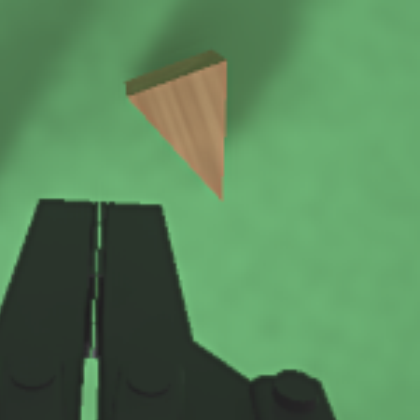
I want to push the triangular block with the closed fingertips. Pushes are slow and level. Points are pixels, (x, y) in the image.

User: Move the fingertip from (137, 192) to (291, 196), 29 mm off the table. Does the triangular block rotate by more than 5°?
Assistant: Yes.
